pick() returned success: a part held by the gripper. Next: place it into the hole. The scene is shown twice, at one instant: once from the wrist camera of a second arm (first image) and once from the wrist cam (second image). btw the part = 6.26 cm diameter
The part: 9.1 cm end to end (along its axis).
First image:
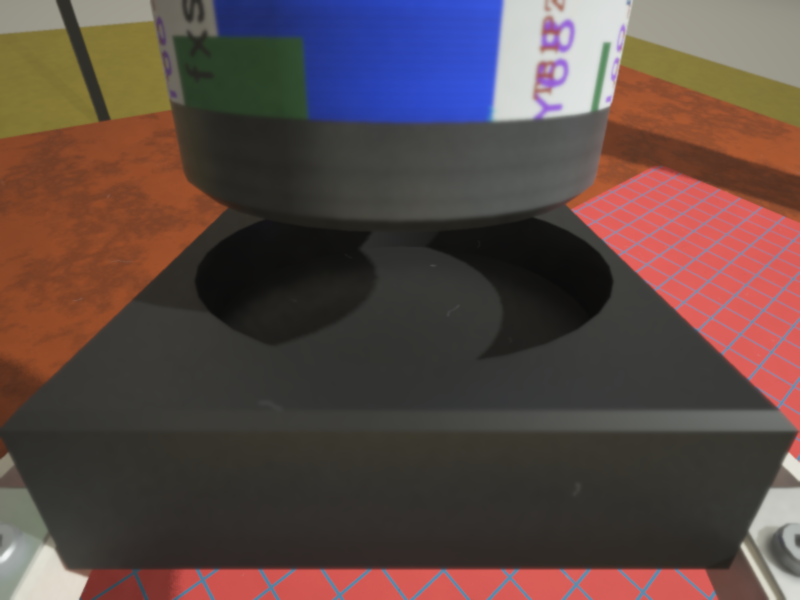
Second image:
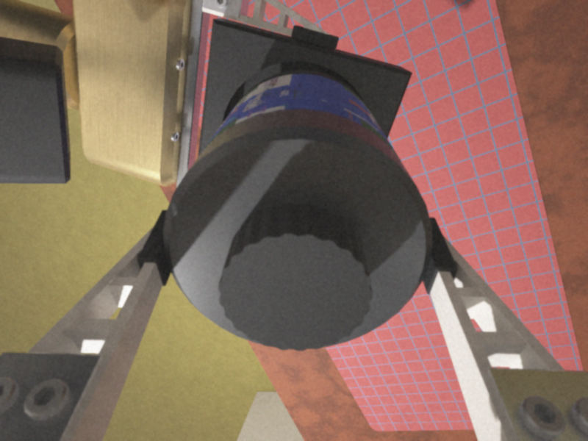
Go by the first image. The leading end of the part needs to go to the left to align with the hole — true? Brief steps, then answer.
Leading end at (391, 170), hole at (403, 252)
Gap along the axis ≈ 13.7 mm
Pushed straight in, it lands at (391, 249)
Its miss has a component of 11.5 px to the left
Scale that way ≈ 5.7 px/mm
Offset = 11.5 / 5.7 = 2.0 mm
So: No

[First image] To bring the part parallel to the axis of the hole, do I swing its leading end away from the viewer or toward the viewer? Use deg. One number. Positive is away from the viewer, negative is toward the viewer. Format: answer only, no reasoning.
0

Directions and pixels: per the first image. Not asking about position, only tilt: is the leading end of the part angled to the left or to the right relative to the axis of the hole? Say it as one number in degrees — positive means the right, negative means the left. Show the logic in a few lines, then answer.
Leading end at (391, 170)
20 mm back along its center line: (392, 30)
If it were straight, that would be at (390, 30)
The difference has a component of 1.8 px to the right
At about 6.94 px/mm, that's 1.8 / 6.94 = 0.3 mm
Its rear end leans asin(0.3 / 20) = 1° that way, so its leading end points to the left
So: -1

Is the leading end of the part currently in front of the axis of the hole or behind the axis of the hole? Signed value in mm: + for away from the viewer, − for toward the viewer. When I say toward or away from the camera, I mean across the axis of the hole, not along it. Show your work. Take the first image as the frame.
The first image: leading end at (391, 170), hole at (403, 252)
The second image: leading end at (300, 149), hole at (296, 143)
Let g be the gap along the axis, d the offset away from the first image's camera, and s the offset to the right in the first image
s ≈ -2.0 mm
In the first image it looks 13.3 mm out along the axis: 0.93 g + 0.37 d = 13.3
In the second image it looks 2.0 mm across the axis (right is positive): 0.98 d - 0.19 s = 2.0
Solving: g = 13.6 mm, d = 1.7 mm
So: 1.7
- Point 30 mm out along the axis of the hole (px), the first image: (404, 59)
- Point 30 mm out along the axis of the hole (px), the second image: (295, 167)
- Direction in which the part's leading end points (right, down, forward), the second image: [0.03, -0.52, 0.86]
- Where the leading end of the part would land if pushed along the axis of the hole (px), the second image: (300, 140)
